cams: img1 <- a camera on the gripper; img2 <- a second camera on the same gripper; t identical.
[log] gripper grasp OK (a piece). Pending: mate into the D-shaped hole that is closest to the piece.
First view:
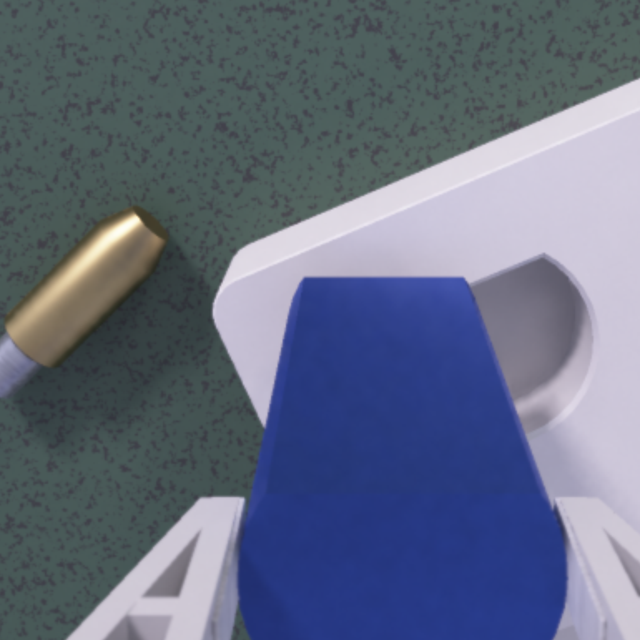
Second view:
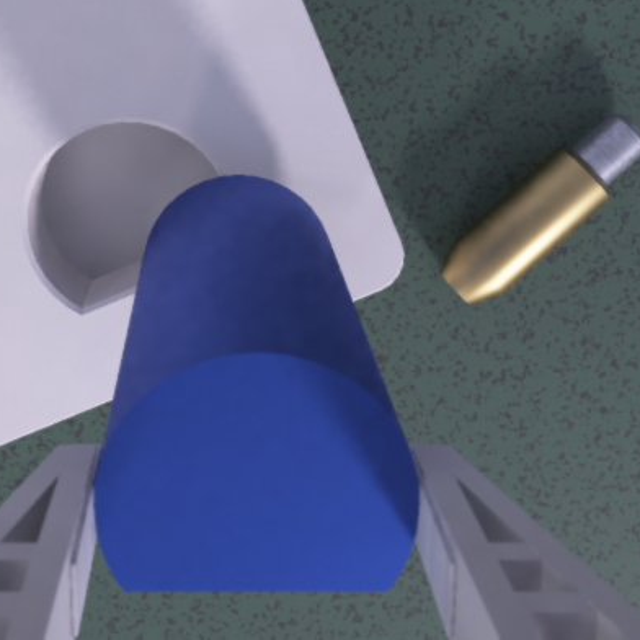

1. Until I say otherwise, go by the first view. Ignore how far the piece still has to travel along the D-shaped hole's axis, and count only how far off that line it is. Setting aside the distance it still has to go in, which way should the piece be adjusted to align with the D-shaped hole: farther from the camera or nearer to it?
Farther
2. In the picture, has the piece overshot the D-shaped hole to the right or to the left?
It has overshot to the left.
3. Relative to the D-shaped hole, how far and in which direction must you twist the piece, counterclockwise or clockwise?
Twist it 23.3° counterclockwise.
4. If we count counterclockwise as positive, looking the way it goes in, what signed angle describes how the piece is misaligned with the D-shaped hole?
-23.3°
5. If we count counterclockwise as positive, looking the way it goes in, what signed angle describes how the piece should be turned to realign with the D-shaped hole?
23.3°
